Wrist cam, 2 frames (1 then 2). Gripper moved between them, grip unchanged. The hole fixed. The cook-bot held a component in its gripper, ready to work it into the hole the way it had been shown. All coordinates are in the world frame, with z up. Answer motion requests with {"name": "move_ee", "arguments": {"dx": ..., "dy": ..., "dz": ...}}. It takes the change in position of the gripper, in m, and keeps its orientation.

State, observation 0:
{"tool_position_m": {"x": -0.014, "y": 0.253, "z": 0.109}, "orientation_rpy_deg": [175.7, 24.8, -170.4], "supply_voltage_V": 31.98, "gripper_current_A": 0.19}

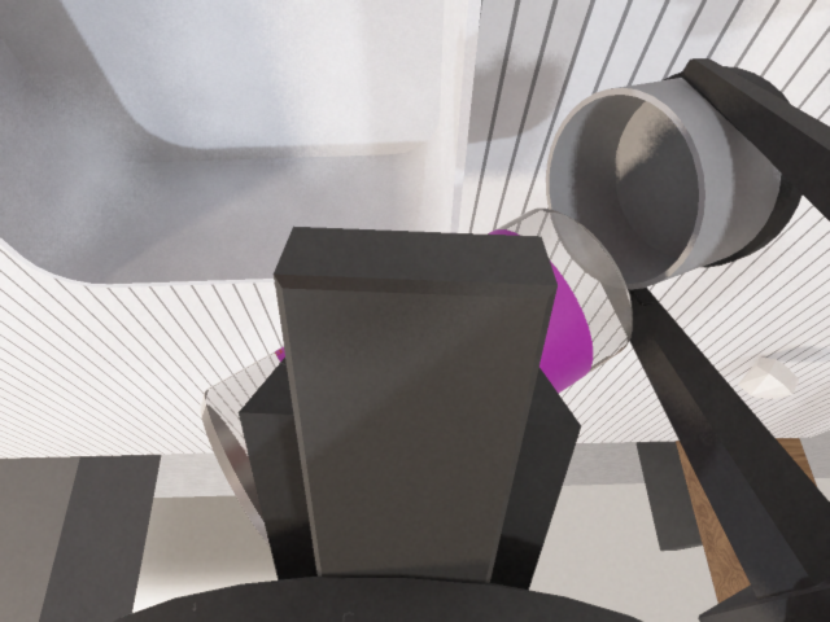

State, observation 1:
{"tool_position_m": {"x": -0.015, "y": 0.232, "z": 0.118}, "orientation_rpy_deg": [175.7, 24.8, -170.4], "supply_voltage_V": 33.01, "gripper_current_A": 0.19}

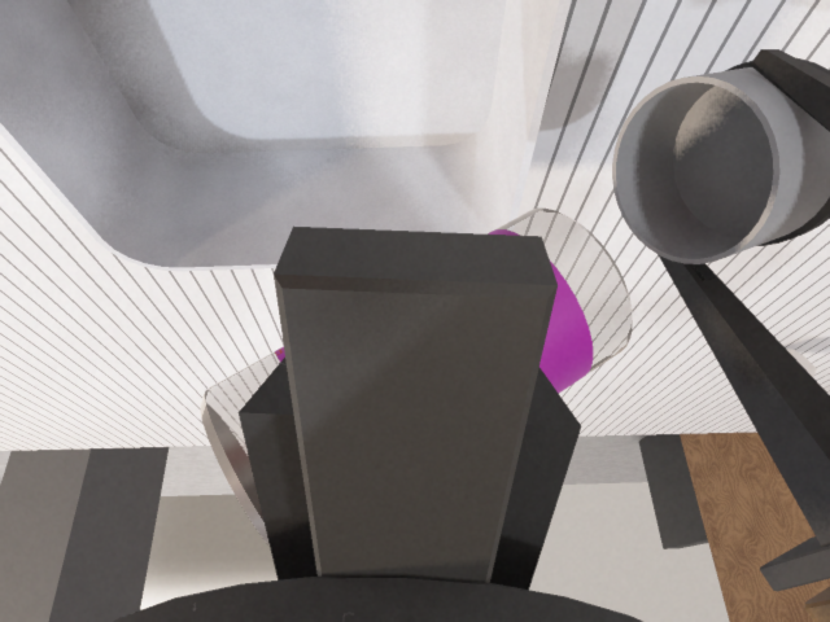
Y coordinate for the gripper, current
0.232 m
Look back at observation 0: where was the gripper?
{"x": -0.014, "y": 0.253, "z": 0.109}
